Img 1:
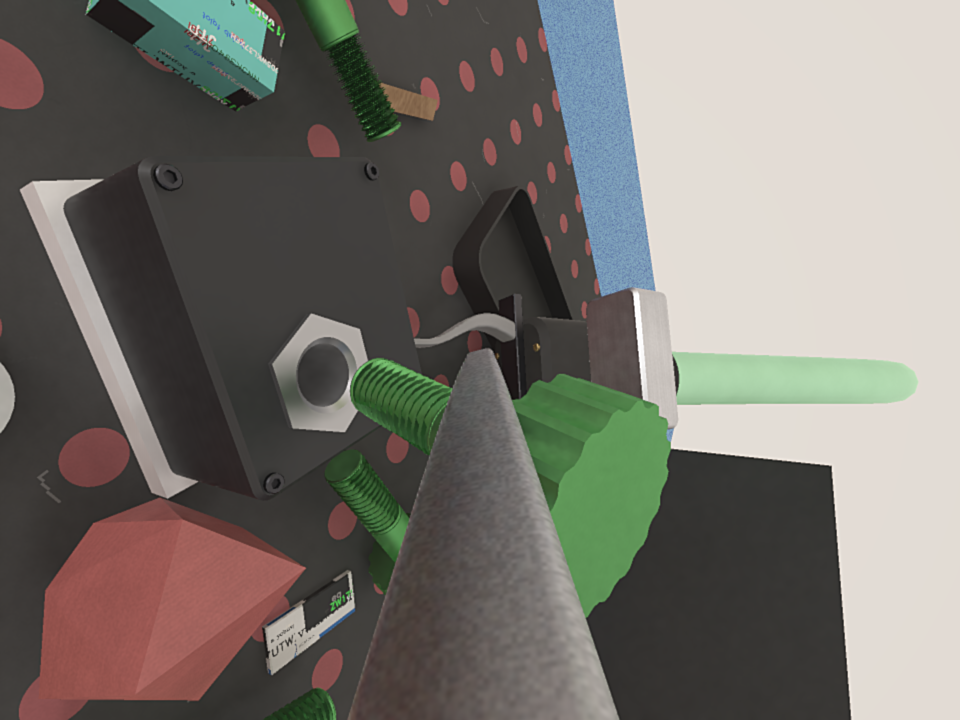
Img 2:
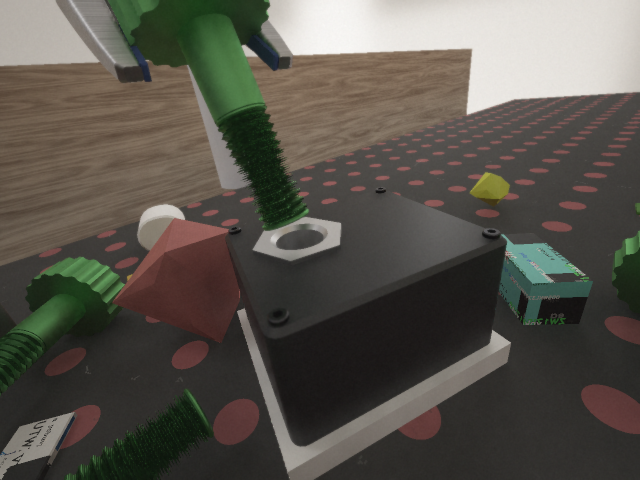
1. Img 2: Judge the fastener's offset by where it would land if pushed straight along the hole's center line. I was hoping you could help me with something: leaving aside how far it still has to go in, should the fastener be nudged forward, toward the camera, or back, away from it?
back
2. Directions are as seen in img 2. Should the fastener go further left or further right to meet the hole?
right
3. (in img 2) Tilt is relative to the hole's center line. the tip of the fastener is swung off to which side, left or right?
right
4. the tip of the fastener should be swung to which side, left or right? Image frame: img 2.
left
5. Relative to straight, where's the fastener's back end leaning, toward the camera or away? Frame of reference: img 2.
It's leaning away from the camera.
